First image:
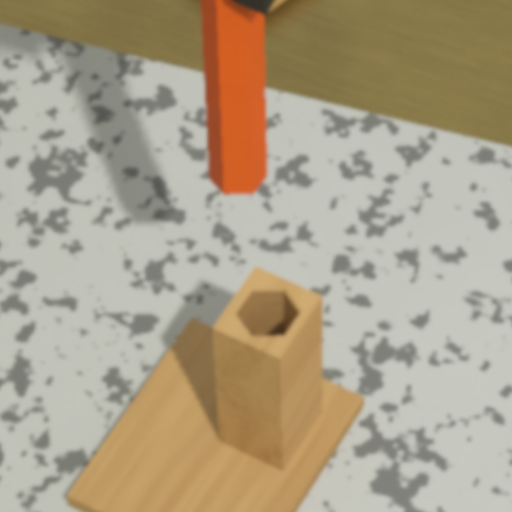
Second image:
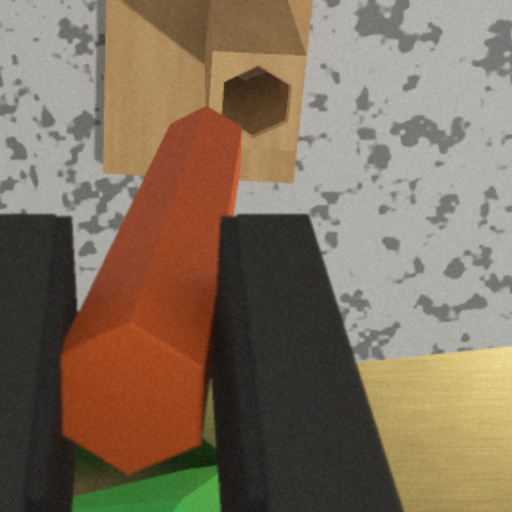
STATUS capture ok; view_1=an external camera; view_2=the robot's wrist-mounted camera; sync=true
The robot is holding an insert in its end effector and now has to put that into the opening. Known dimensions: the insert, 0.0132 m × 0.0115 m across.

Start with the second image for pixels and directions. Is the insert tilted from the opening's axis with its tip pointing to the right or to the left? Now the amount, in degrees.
4° right
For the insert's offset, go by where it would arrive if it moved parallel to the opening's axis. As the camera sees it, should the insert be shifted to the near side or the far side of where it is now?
the far side
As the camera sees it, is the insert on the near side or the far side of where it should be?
the near side
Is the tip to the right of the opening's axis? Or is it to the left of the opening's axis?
left
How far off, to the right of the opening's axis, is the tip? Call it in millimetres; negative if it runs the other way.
-9.5
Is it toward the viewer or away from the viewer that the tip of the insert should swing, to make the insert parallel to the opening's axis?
toward
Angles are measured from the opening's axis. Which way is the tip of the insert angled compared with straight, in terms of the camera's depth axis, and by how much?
Away from the camera, 10°
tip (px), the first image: (238, 178)
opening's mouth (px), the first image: (267, 311)
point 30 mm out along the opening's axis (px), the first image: (265, 234)
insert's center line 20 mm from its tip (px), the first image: (235, 109)
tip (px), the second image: (205, 145)
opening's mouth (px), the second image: (255, 102)
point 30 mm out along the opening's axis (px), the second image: (265, 167)
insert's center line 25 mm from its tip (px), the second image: (191, 191)
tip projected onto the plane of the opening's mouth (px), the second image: (203, 68)
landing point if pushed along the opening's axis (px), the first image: (242, 274)
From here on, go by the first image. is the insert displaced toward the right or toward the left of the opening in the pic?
toward the left
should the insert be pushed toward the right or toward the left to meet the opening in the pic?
toward the right
